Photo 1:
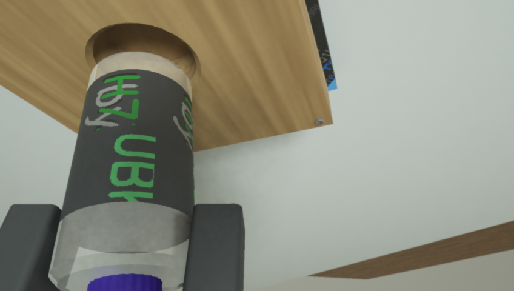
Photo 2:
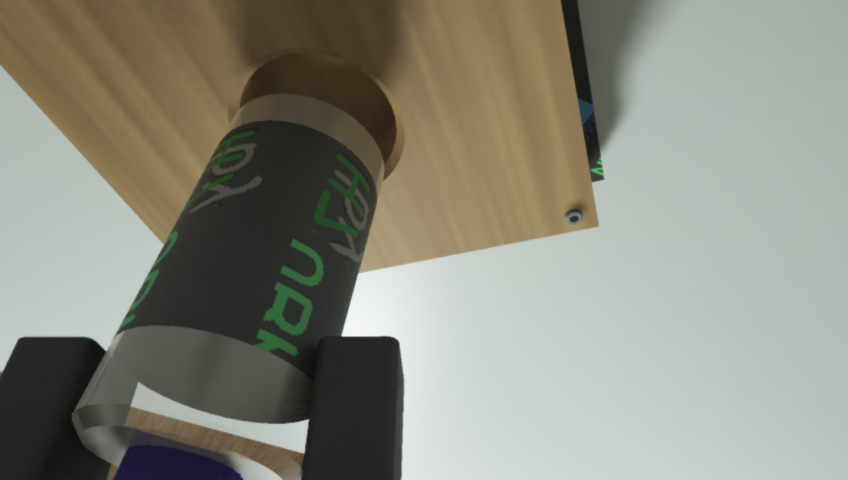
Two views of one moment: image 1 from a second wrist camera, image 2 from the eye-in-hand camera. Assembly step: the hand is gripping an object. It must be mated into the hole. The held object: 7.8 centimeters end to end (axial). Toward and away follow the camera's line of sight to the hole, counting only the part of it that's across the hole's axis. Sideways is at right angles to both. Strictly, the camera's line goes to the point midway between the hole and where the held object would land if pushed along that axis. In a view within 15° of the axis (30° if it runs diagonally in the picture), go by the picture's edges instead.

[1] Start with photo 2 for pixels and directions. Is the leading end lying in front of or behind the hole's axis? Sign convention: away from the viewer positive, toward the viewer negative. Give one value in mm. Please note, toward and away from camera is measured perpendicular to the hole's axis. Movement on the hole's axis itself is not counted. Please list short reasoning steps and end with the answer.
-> Photo 2: leading end at [309, 152], hole at [317, 131]
Photo 1: leading end at [142, 86], hole at [145, 66]
Let g be the gap along the axis, d the offset away from photo 2's camera, and s the offset to the right in photo 2
s ≈ -0.2 mm
In photo 2 it looks 4.7 mm out along the axis: 0.59 g + 0.81 d = 4.7
In photo 1 it looks 6.6 mm out along the axis: 0.76 g - 0.65 d - 0.01 s = 6.6
Solving: g = 8.4 mm, d = -0.3 mm
=> -0.3
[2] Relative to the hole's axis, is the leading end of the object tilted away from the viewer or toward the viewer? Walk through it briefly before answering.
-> Leading end at [309, 152]
50 mm back along its center line: [225, 367]
If it were straight, that would be at [245, 351]
The difference has a component of 23.7 px away from the viewer
At about 3.43 px/mm, that's 23.7 / 3.43 = 6.9 mm
Its tail end leans asin(6.9 / 50) = 8° that way, so its leading end points toward the viewer
=> toward
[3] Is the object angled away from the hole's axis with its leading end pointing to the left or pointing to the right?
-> right
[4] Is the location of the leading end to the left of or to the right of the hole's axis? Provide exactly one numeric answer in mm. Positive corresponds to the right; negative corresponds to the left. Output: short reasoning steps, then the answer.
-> Leading end at [309, 152], hole at [317, 131]
Gap along the axis ≈ 8.4 mm
Pushed straight in, it lands at [316, 129]
Its miss has a component of 0.8 px to the left
Scale that way ≈ 4.63 px/mm
Offset = 0.8 / 4.63 = 0.2 mm
=> -0.2
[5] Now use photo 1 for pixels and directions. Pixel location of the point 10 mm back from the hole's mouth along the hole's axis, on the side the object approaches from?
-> [141, 89]
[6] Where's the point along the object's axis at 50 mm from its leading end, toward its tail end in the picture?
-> [131, 222]
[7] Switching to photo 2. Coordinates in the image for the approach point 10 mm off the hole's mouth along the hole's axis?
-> [308, 158]
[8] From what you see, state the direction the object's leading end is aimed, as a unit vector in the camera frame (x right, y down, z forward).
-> [0.15, -0.78, 0.61]
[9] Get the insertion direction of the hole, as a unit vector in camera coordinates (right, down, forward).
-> [0.06, -0.71, 0.70]
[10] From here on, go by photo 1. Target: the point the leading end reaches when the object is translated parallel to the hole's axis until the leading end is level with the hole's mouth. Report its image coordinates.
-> [145, 67]
